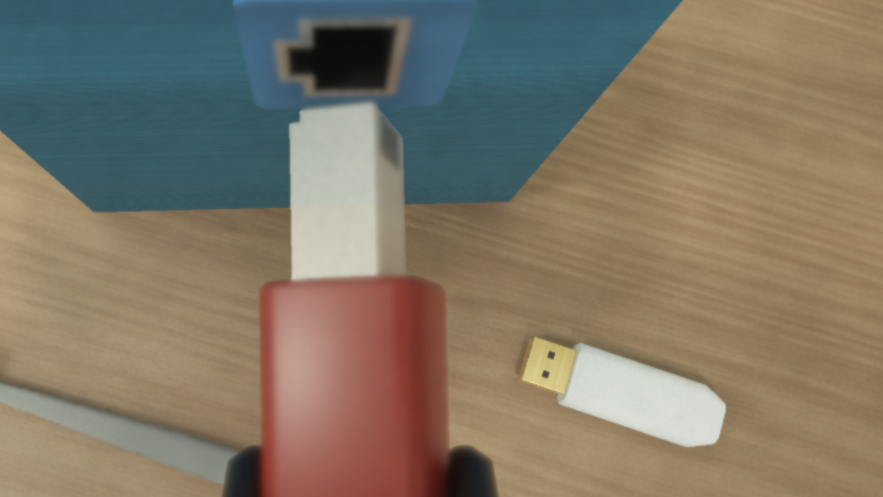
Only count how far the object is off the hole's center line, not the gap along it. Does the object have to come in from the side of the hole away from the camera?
Yes
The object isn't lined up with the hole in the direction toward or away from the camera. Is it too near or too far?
Too far
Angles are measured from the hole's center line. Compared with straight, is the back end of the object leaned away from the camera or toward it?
Away from the camera
